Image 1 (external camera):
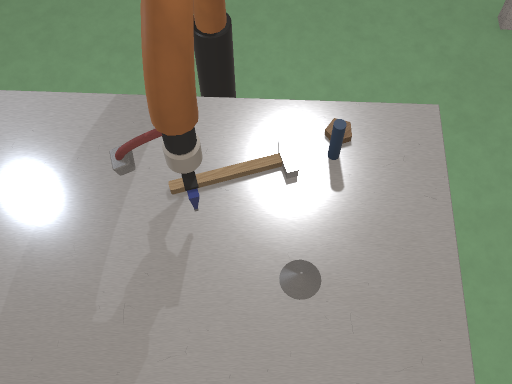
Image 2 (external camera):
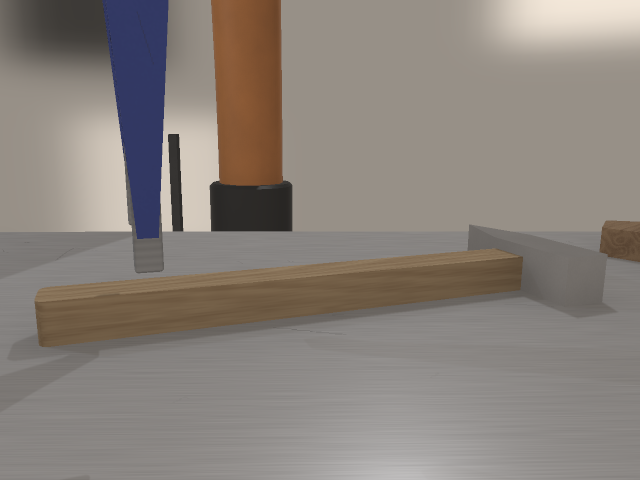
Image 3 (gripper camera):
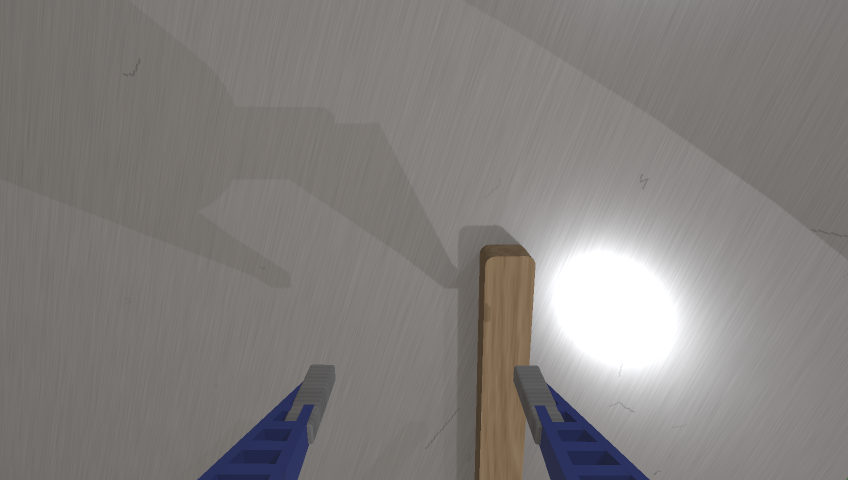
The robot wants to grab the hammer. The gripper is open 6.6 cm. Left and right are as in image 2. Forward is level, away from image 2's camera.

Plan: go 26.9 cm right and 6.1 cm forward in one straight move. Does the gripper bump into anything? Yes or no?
Yes
